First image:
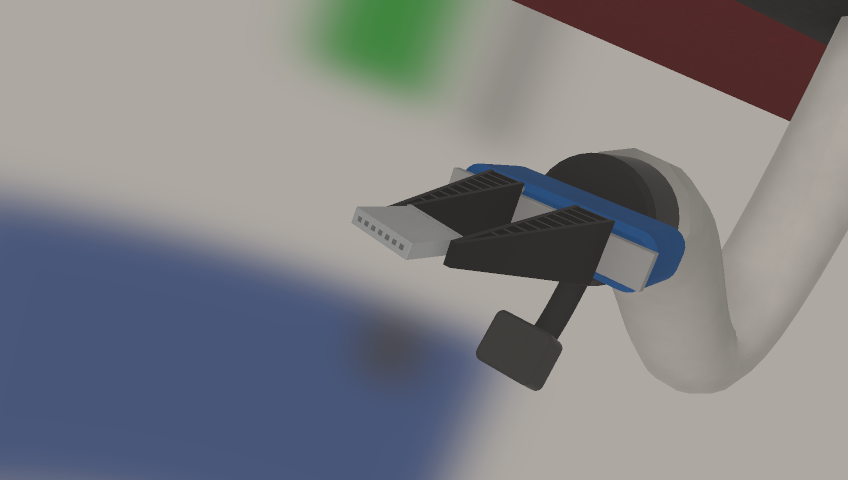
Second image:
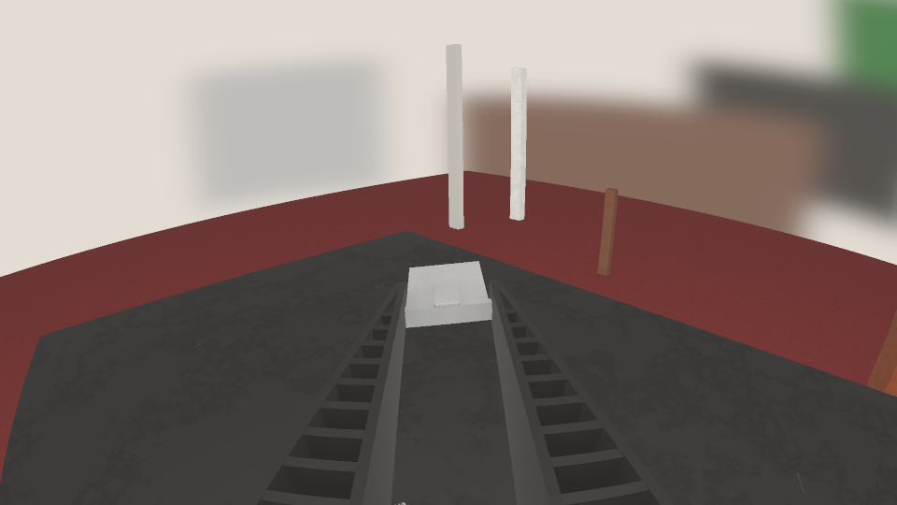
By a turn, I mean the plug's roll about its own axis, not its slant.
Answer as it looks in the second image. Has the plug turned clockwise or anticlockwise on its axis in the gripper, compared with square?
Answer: anticlockwise
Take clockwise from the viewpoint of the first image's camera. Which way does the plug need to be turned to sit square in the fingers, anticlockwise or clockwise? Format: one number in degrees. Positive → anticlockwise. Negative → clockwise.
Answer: 4
